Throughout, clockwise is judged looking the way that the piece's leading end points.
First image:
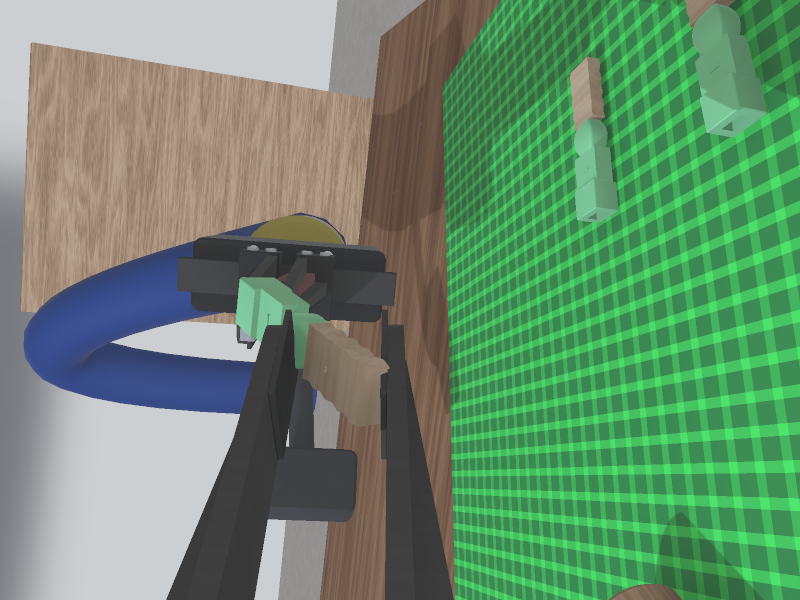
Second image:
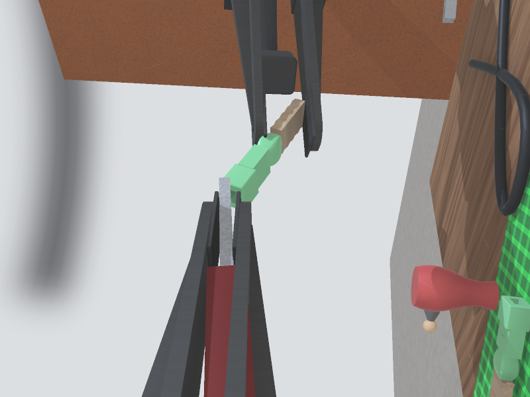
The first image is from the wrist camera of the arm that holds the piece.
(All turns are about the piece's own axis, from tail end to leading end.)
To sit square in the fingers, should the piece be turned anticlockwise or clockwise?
Anticlockwise
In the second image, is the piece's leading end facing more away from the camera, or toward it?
Toward
